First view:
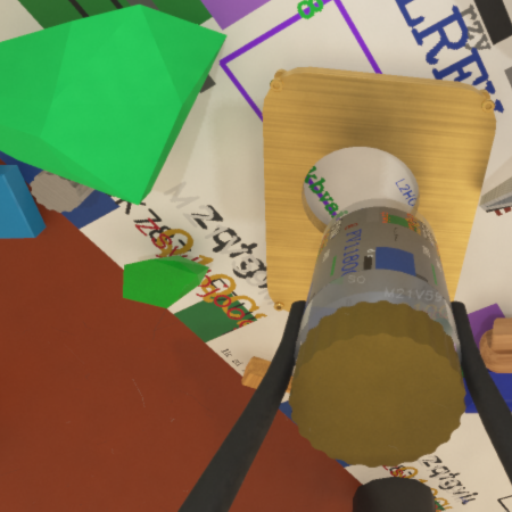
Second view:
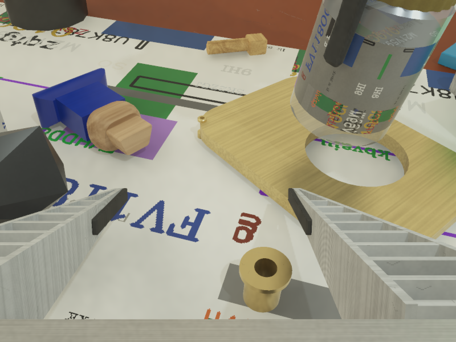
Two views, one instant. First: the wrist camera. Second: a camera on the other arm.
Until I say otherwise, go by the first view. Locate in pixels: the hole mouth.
(360, 199)
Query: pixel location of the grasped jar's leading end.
(379, 248)
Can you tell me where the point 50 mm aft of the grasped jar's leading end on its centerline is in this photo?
(378, 338)
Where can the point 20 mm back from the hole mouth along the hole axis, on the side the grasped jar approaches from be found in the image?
(358, 228)
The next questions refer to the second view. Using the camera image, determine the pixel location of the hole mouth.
(356, 151)
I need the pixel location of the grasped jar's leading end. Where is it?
(337, 114)
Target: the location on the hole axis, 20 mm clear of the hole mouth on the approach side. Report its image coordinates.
(366, 116)
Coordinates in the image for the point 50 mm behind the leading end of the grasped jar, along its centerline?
(383, 10)
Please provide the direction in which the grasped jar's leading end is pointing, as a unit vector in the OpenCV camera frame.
[-0.16, 0.67, 0.72]
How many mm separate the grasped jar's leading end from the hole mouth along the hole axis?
19.4 mm
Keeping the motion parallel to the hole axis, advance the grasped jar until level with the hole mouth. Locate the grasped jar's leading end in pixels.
(329, 148)
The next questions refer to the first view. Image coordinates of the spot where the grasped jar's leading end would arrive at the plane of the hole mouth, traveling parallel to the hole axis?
(378, 219)
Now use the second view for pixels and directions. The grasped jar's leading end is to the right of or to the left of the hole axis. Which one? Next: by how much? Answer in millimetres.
left, 12.5 mm
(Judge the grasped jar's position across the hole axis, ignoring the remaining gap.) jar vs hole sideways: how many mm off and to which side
12.5 mm, left
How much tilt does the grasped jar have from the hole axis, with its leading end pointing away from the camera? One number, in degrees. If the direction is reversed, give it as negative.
4
